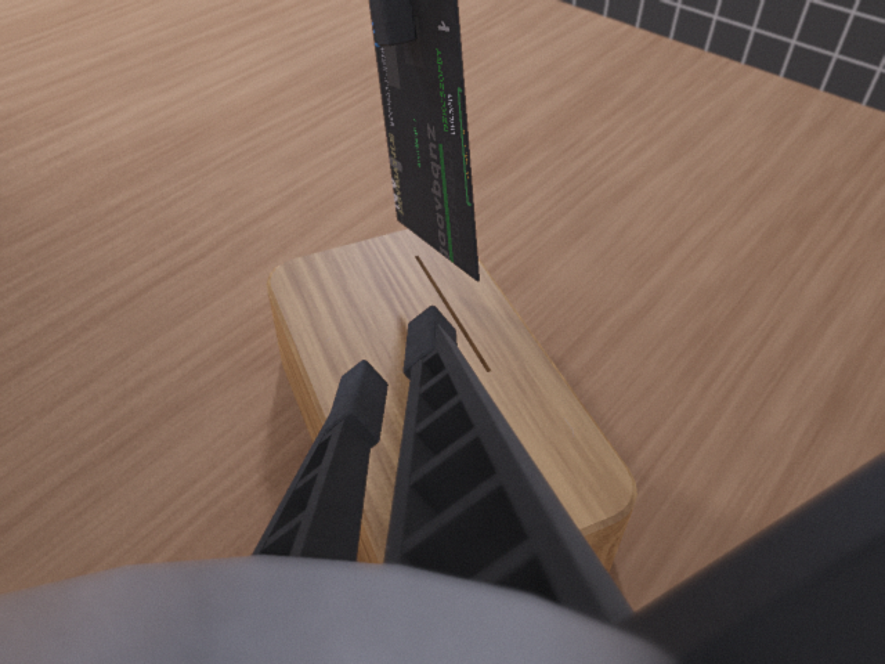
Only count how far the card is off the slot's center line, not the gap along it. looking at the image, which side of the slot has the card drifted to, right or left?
left

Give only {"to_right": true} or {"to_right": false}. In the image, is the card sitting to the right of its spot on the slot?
{"to_right": false}

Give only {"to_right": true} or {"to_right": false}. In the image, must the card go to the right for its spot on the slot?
{"to_right": true}

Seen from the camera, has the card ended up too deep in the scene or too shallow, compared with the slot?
Too shallow

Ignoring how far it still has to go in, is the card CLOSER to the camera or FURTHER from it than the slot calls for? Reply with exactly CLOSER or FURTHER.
CLOSER

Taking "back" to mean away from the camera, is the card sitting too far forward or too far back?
too far forward

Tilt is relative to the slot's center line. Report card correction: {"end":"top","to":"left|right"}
{"end":"top","to":"right"}

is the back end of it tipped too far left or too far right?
left

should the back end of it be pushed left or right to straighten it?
right

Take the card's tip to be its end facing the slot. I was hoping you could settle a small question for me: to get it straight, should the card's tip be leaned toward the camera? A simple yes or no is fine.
No

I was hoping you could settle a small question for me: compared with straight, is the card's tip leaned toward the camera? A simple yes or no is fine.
Yes

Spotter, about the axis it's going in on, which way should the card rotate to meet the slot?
Clockwise

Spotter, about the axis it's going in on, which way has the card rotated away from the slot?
Counterclockwise

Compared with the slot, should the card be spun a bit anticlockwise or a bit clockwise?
clockwise
